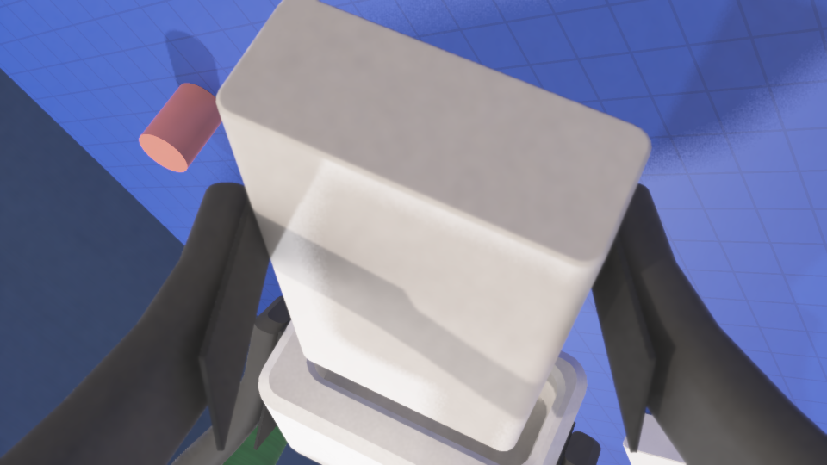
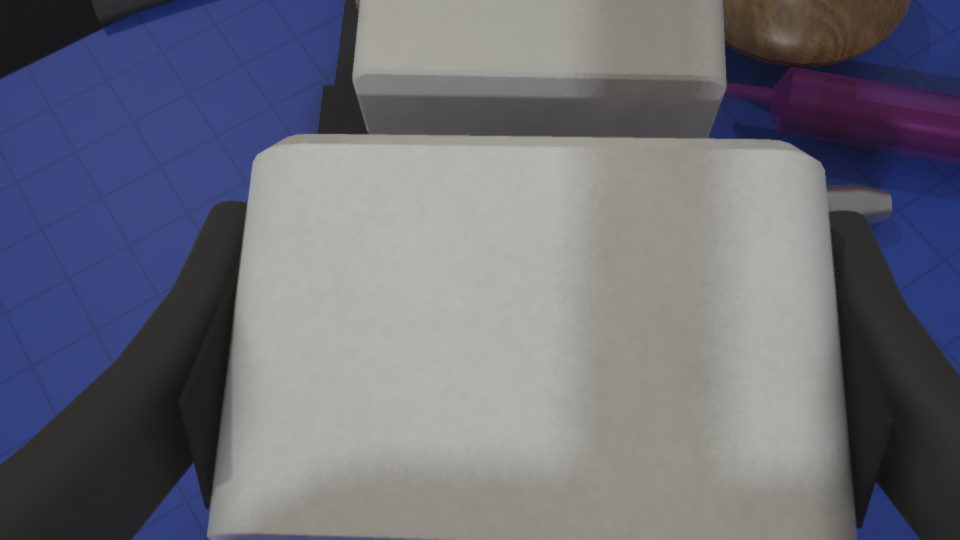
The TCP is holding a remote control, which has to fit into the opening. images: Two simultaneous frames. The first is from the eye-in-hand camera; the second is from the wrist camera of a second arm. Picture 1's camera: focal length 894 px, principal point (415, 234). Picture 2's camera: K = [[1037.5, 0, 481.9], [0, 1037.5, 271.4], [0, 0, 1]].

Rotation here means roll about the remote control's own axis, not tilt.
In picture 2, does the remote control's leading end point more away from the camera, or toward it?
Toward
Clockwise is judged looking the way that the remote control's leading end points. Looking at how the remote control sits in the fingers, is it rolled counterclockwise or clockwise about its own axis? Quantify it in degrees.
25° clockwise
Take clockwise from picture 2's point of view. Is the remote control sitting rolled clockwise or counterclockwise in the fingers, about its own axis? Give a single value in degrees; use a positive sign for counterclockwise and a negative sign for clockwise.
+25
